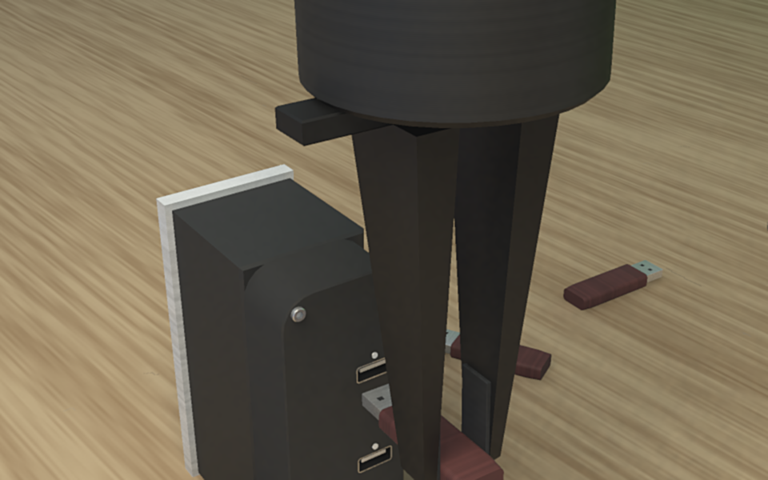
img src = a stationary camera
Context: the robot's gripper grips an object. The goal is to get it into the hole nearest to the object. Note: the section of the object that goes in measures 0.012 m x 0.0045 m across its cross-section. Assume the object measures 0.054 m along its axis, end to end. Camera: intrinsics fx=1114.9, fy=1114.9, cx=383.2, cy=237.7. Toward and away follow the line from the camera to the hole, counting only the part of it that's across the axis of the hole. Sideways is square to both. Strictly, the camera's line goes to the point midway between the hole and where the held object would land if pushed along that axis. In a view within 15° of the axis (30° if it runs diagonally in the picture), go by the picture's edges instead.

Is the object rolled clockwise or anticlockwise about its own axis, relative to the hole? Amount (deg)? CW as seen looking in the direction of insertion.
0 deg
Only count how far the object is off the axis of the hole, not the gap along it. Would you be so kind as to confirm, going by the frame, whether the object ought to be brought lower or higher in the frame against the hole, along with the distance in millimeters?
Higher, 4.9 mm
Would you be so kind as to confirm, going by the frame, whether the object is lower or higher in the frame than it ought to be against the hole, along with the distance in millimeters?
Lower, 4.9 mm
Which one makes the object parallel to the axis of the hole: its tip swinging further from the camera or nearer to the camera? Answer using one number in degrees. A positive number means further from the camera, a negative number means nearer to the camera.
-3
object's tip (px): (378, 393)
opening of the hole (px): (374, 369)
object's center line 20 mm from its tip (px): (414, 424)
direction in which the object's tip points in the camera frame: [-0.53, -0.36, 0.76]
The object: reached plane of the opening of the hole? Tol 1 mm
no
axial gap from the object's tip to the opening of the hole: 8.0 mm
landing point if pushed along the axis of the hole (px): (363, 380)
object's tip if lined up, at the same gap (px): (388, 381)
